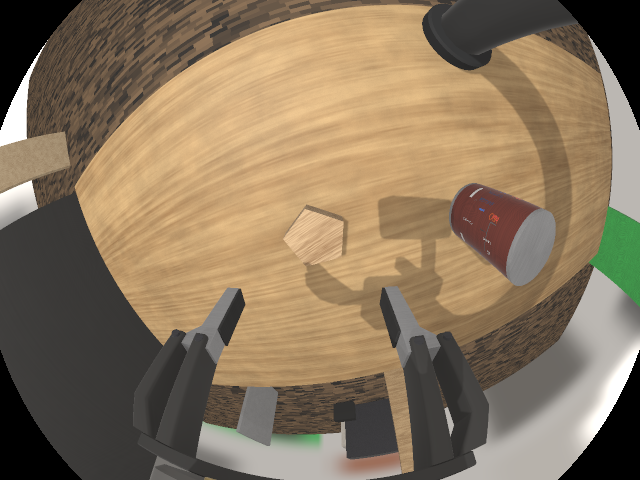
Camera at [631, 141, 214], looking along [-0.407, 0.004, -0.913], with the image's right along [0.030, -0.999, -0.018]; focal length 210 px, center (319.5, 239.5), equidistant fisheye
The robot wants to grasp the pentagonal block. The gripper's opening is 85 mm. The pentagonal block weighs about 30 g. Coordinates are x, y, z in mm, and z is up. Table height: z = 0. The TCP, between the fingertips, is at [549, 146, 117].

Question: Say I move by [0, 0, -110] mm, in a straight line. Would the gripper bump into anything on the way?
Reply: No

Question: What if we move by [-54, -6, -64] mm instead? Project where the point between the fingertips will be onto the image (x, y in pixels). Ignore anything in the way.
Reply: [320, 298]

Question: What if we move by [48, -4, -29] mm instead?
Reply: [320, 206]

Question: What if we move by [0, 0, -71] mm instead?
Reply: [314, 246]

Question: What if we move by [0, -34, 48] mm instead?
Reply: [382, 366]
